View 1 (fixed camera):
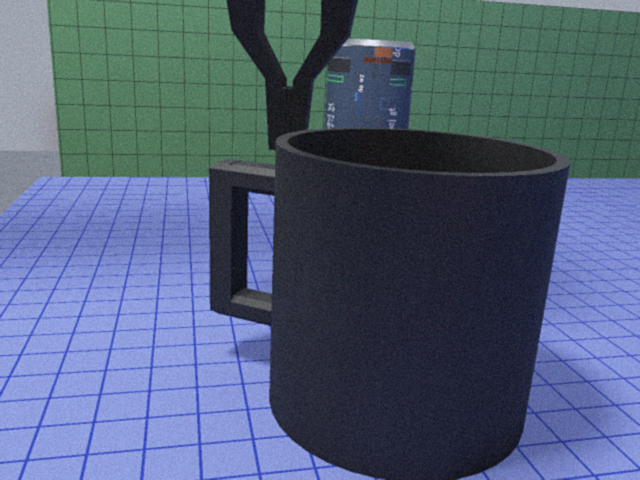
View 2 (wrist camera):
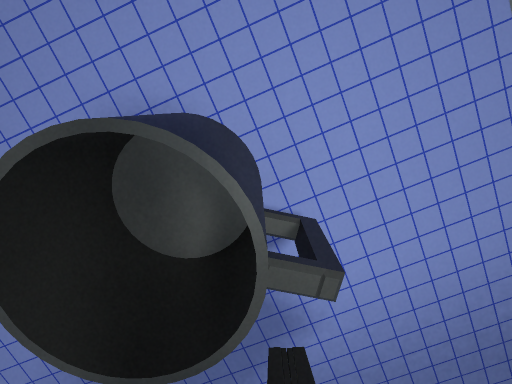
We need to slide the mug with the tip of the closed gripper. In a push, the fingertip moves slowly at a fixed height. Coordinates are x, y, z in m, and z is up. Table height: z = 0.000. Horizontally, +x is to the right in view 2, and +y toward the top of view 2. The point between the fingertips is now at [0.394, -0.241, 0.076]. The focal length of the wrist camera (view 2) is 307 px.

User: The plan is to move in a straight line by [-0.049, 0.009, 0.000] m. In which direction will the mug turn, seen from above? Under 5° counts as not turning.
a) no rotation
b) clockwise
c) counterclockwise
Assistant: b
